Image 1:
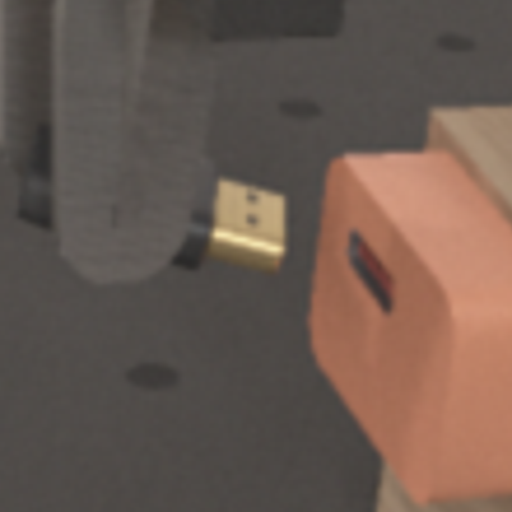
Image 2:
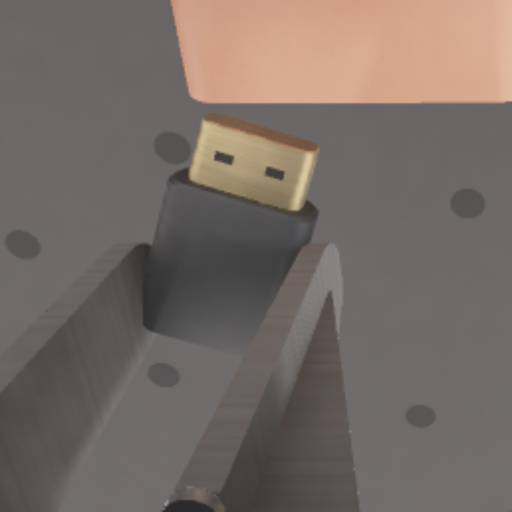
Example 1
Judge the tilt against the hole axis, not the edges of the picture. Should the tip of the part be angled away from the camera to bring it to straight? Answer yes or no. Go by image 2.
no

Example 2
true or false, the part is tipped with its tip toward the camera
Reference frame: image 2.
false

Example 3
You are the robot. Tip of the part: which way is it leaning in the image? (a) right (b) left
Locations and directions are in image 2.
a

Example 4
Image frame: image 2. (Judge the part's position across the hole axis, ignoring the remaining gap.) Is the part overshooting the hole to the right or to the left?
left

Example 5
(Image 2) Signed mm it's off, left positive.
11.0 mm
